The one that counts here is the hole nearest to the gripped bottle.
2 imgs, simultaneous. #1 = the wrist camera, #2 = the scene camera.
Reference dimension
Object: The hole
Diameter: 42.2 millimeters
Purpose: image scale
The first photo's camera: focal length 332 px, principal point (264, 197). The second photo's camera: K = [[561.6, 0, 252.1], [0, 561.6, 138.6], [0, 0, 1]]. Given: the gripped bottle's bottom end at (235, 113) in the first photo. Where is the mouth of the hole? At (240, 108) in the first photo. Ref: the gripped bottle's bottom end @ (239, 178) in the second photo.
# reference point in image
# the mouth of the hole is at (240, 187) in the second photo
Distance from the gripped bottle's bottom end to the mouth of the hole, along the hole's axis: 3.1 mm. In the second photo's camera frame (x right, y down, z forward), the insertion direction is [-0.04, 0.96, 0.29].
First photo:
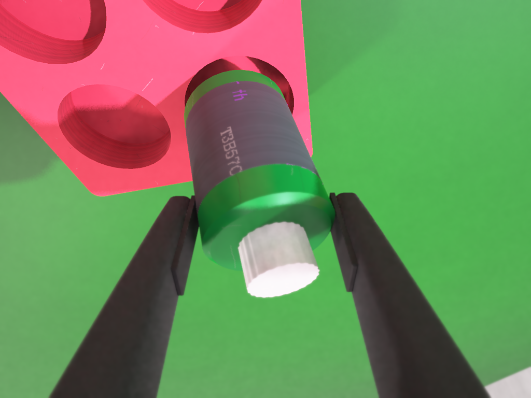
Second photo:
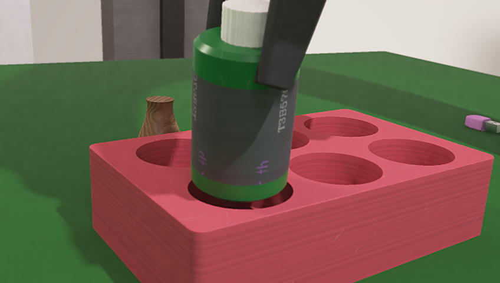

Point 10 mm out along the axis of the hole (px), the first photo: (240, 124)
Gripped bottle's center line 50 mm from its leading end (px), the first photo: (265, 219)
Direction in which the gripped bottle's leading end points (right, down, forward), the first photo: [-0.23, -0.77, 0.59]
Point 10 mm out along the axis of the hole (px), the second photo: (241, 164)
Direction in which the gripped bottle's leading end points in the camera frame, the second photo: [-0.07, 0.89, 0.45]
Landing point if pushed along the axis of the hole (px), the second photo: (238, 185)
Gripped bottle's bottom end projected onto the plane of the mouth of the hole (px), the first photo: (235, 108)

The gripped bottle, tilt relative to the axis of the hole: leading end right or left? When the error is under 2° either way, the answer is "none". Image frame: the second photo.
none

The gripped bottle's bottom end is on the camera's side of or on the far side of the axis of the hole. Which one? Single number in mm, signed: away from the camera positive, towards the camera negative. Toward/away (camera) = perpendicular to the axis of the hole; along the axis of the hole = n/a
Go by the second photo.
2

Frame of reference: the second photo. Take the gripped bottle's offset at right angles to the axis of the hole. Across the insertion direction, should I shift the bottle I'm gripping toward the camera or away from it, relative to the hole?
I should shift it toward the camera.

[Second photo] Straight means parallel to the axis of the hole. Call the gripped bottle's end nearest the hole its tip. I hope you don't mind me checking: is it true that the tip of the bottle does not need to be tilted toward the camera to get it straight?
No

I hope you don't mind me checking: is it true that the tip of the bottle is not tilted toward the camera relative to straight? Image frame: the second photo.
Yes
